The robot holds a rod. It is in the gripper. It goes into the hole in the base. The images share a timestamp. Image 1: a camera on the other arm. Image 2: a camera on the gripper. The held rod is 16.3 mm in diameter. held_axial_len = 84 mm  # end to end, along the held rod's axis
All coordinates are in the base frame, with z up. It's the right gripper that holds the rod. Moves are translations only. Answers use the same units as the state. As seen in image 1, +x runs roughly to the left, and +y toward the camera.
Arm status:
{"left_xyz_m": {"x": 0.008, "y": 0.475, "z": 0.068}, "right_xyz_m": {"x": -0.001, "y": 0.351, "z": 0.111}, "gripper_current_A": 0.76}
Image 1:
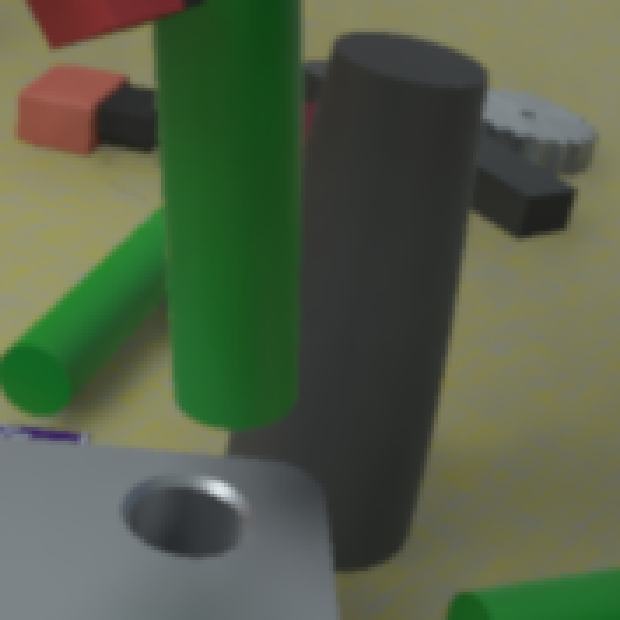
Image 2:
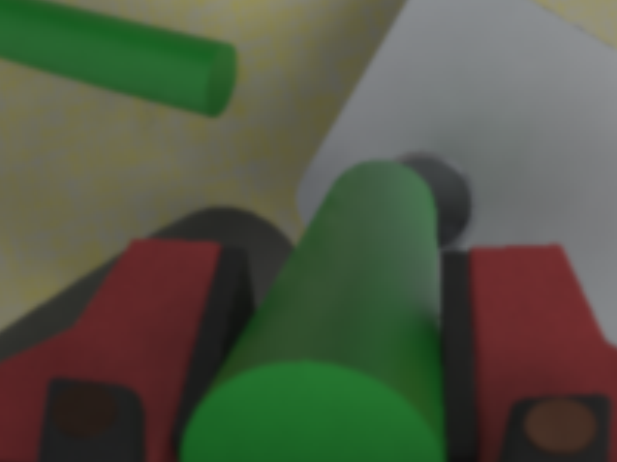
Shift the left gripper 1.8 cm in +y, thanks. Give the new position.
{"x": 0.008, "y": 0.493, "z": 0.068}
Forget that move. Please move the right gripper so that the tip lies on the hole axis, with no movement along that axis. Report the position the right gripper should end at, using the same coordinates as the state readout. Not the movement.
{"x": 0.003, "y": 0.350, "z": 0.111}
